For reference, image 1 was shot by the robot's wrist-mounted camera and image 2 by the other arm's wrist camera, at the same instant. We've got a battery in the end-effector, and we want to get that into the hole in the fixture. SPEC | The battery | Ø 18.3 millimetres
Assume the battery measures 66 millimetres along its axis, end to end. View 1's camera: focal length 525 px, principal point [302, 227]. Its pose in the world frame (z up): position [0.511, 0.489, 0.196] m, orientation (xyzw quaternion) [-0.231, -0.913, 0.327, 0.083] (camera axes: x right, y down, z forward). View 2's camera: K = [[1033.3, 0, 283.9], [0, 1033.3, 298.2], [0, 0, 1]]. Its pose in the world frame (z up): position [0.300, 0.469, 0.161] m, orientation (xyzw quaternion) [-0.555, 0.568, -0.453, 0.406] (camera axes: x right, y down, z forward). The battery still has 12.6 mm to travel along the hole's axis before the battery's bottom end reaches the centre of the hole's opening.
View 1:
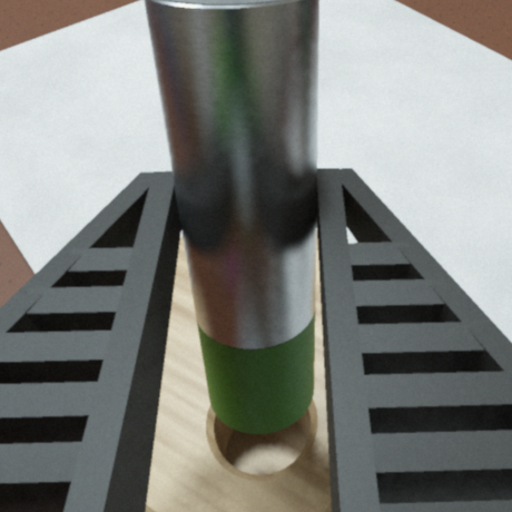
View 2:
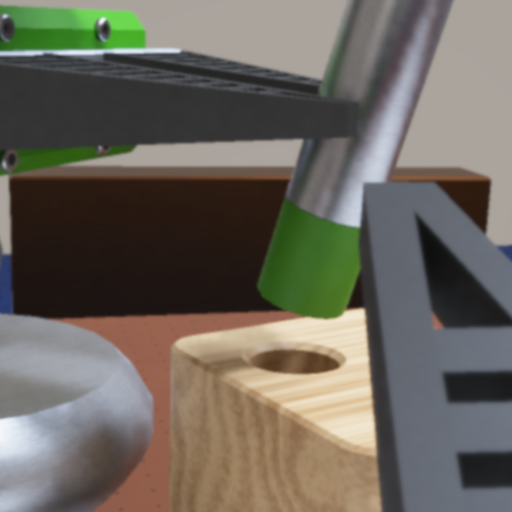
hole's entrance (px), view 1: [262, 420]
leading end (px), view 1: [261, 388]
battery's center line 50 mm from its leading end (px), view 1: [242, 119]
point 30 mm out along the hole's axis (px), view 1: [250, 349]
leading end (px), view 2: [300, 299]
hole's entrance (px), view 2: [294, 357]
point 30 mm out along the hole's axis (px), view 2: [301, 212]
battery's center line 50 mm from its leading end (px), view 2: [381, 56]
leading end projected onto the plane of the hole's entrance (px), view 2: [298, 359]
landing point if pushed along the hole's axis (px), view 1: [265, 414]

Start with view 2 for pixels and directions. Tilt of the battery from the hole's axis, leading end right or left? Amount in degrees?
left, 15°

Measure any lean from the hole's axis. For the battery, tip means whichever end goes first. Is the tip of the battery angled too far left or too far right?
Too far left

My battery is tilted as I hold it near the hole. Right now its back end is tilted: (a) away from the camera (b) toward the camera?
b

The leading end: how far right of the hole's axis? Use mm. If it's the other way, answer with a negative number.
1

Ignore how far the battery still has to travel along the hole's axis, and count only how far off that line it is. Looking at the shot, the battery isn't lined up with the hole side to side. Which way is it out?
Right

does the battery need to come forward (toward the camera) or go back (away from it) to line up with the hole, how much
back, 1 mm
